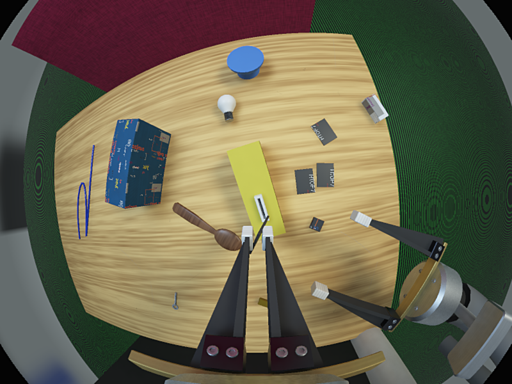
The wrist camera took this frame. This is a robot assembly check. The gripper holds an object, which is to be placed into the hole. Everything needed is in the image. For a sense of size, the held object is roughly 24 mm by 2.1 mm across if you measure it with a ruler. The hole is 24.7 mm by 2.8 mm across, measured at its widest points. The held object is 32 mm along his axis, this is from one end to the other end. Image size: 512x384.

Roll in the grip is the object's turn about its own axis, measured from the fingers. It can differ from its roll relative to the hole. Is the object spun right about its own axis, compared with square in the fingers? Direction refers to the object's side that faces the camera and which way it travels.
Yes
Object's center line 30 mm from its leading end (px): [254, 243]
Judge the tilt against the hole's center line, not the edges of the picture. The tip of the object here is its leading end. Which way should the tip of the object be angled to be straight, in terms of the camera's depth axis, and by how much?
Away from the camera, 5°
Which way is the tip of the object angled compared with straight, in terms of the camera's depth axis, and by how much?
Toward the camera, 5°
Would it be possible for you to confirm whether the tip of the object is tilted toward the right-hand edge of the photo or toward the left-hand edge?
It is tilted toward the right-hand edge.
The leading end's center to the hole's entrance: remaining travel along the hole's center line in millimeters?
Unclear at this size: probably 21 to 42 mm. A closer look would help.
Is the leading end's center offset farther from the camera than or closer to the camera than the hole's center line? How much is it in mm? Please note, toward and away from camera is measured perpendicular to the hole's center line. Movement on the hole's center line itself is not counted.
Farther, 7.0 mm
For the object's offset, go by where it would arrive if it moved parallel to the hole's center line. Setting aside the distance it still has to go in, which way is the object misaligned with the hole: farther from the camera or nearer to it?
Farther
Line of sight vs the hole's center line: 20 degrees
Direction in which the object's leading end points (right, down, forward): [0.30, -0.34, 0.89]
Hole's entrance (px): [261, 209]
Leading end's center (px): [264, 225]
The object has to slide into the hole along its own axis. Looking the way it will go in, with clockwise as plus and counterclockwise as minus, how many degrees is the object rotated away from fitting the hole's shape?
+38°
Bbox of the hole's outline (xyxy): [257, 198, 266, 219]
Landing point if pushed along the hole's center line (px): [263, 215]
